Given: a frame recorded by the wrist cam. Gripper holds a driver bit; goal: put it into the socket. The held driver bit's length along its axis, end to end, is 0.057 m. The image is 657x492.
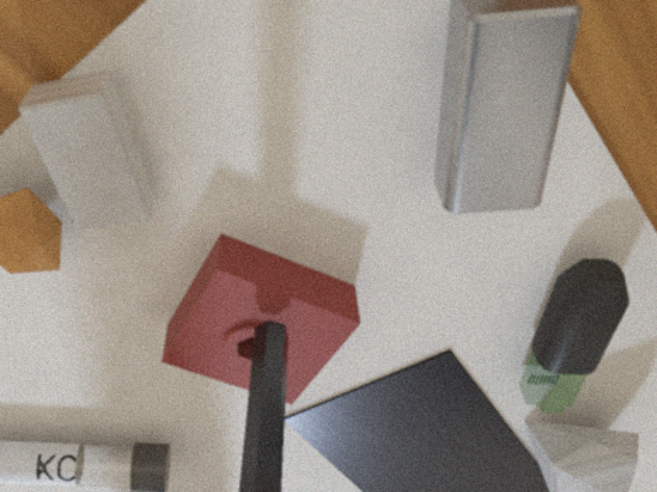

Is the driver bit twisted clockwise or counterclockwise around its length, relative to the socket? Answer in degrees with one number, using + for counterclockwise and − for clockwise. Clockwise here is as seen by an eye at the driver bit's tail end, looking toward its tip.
9
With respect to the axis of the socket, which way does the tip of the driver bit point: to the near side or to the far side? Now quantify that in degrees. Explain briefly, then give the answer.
Tip at (271, 330)
30 mm back along its center line: (263, 447)
If it were straight, that would be at (272, 450)
The difference has a component of 2.7 px to the near side
At about 3.24 px/mm, that's 2.7 / 3.24 = 0.8 mm
Its tail end leans asin(0.8 / 30) = 2° that way, so its tip points to the far side
Final answer: far side, 2°
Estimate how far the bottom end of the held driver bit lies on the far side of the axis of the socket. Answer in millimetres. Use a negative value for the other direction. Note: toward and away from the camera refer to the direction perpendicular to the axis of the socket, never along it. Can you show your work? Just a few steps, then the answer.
Tip at (271, 330), socket at (252, 349)
Gap along the axis ≈ 2.0 mm
Pushed straight in, it lands at (271, 324)
Its miss has a component of 25.1 px to the near side
Scale that way ≈ 3.11 px/mm
Offset = 25.1 / 3.11 = 8.1 mm
Final answer: -8.1
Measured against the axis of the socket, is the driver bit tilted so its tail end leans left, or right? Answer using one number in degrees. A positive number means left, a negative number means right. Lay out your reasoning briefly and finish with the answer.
Tip at (271, 330)
30 mm back along its center line: (263, 447)
If it were straight, that would be at (272, 450)
The difference has a component of 9.0 px left
At about 5.52 px/mm, that's 9.0 / 5.52 = 1.6 mm
Its tail end leans asin(1.6 / 30) = 3° that way, so its tip points right
Final answer: 3
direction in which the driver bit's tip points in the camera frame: [0.07, -0.61, 0.79]
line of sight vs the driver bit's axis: 45°
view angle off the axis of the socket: 48°
